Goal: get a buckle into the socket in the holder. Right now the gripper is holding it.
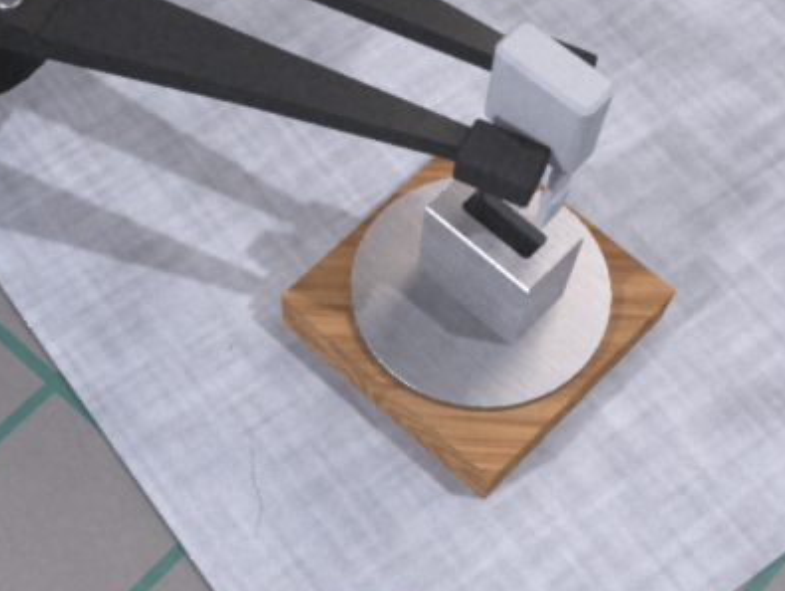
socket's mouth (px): [504, 222]
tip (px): [521, 196]
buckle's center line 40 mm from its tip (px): [554, 70]
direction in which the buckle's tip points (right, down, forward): [-0.02, 0.31, 0.95]
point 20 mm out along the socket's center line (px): [518, 167]
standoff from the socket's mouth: 5.8 mm
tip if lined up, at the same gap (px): [508, 207]
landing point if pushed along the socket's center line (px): [517, 211]
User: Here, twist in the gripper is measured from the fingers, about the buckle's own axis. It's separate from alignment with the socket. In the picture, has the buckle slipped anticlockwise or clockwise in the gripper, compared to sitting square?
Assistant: clockwise
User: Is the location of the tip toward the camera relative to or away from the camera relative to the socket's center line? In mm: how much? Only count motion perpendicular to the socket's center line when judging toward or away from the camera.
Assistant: away, 3.4 mm
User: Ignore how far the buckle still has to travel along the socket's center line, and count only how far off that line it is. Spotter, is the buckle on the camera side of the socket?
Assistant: No
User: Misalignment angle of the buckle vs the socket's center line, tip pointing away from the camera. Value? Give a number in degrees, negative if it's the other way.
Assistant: 0
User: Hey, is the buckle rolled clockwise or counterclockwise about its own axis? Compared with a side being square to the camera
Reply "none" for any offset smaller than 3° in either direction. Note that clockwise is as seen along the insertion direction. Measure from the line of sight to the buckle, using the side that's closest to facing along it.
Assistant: clockwise
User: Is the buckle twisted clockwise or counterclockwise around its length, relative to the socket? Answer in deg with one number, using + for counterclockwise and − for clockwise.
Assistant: +2
